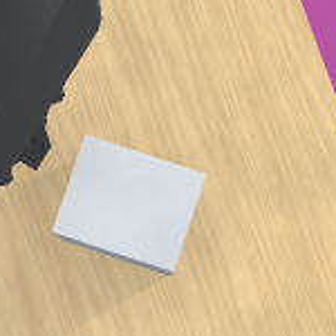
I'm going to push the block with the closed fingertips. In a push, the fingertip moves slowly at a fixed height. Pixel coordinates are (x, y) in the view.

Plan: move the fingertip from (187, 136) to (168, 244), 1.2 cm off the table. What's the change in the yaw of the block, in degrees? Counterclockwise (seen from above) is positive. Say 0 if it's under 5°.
-50
